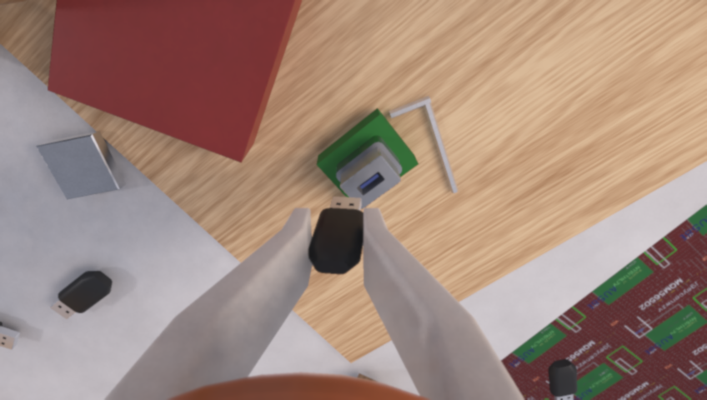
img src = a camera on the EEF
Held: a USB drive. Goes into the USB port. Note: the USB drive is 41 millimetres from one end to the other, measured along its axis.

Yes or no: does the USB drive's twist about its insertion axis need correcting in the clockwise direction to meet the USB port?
No
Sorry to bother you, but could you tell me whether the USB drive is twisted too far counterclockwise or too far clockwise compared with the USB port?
Clockwise
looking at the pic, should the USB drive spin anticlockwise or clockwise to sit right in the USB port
anticlockwise
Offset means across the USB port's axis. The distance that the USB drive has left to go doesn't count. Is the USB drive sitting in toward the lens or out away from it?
out
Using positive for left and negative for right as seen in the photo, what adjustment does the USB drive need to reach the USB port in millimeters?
-10.8 mm
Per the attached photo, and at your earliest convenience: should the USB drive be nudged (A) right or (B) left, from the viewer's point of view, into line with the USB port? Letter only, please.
A
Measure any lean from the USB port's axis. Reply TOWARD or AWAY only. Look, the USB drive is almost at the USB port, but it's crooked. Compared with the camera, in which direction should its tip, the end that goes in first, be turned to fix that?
AWAY
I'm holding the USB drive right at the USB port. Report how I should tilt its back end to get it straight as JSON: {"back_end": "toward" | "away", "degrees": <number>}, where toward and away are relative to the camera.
{"back_end": "toward", "degrees": 5}
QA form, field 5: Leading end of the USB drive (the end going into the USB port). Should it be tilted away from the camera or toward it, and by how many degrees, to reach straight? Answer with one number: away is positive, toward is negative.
5°
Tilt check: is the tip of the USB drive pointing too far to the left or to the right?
right
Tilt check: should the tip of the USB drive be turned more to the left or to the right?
left
